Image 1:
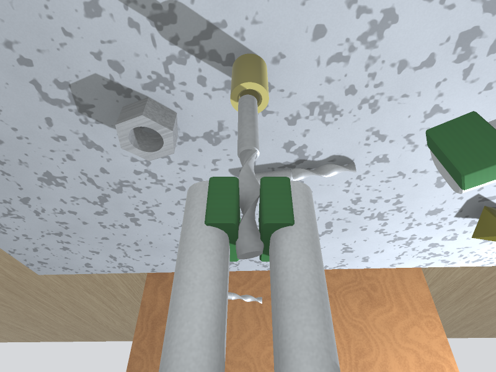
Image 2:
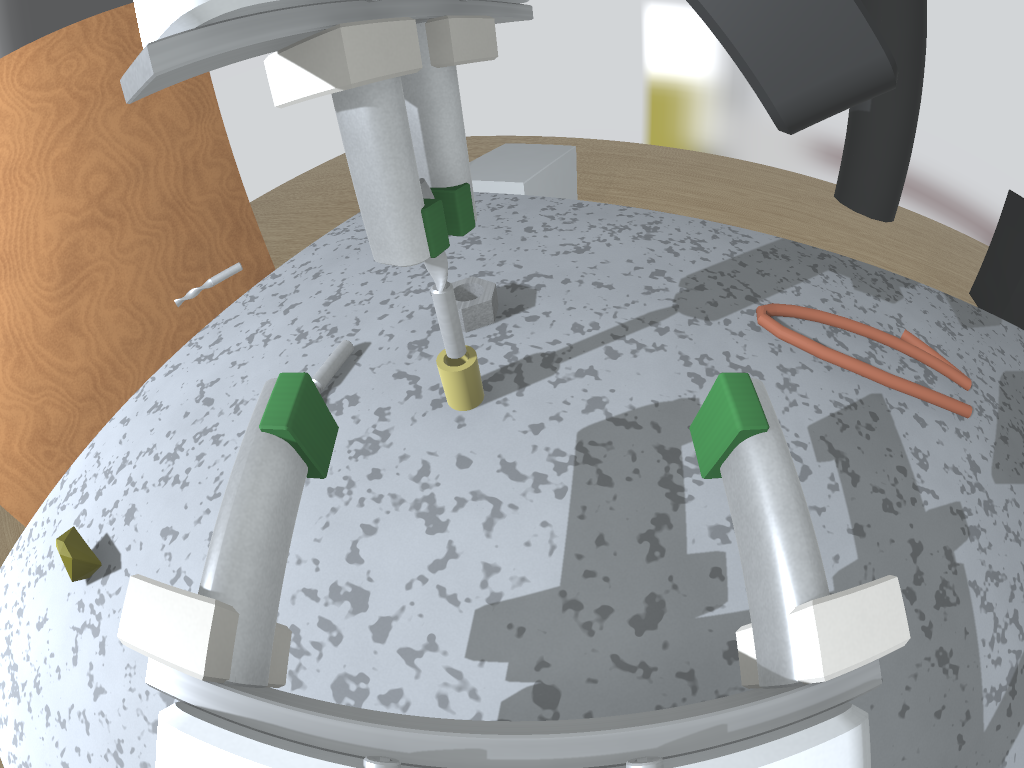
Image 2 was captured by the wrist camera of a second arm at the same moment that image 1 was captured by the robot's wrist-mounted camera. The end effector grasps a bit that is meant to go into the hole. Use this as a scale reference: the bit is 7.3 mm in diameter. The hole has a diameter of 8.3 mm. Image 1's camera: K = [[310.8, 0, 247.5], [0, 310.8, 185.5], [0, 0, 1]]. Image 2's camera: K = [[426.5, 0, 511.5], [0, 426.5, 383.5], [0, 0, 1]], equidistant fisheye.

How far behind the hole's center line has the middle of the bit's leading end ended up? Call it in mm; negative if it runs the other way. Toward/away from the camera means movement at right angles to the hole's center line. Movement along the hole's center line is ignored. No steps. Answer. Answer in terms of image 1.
0
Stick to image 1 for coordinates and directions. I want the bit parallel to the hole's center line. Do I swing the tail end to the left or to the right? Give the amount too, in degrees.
Left, 0.7 degrees
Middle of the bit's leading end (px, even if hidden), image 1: (247,101)
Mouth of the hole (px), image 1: (249,99)
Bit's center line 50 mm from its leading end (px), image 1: (249,207)
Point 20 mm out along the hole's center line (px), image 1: (249,133)
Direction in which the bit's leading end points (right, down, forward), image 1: [-0.01, -0.78, 0.63]
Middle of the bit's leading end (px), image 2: (456,353)
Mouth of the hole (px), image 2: (456,357)
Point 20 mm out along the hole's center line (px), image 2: (446,313)
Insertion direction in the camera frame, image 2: [0.09, 0.71, 0.70]
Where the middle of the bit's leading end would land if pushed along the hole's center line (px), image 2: (457,356)
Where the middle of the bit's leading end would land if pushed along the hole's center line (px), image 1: (247,99)
